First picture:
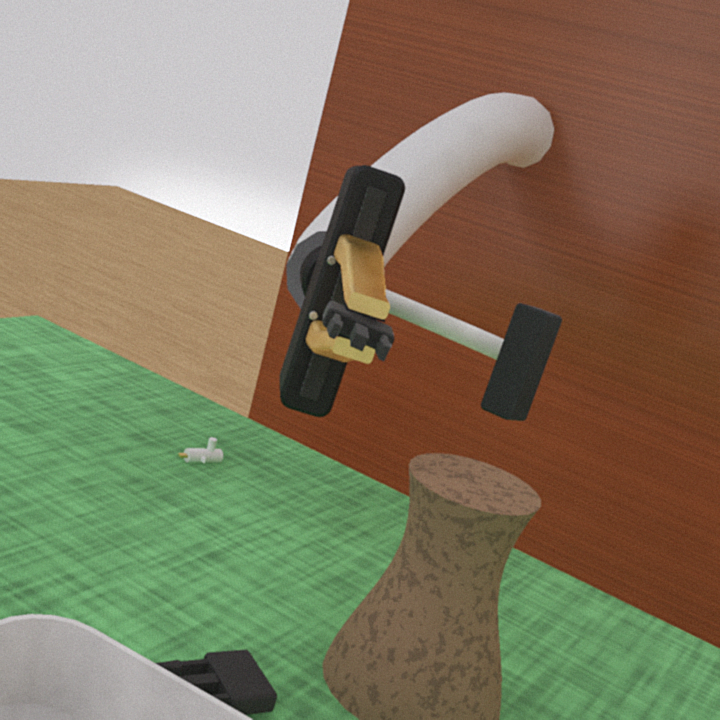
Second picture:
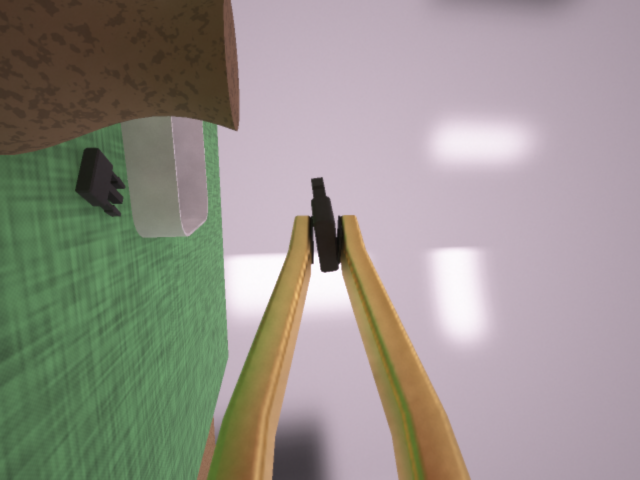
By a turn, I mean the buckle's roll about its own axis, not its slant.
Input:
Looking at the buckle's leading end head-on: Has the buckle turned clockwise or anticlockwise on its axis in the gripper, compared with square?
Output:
Clockwise
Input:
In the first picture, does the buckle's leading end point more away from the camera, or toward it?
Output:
Toward
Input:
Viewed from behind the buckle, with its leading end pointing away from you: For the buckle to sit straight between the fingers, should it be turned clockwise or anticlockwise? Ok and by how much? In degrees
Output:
Clockwise, 6°
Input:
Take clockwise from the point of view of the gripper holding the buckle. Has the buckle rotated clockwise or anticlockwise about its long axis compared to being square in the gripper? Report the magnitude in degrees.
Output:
Anticlockwise, 6°
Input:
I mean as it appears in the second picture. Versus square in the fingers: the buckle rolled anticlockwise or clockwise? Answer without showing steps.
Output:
Anticlockwise
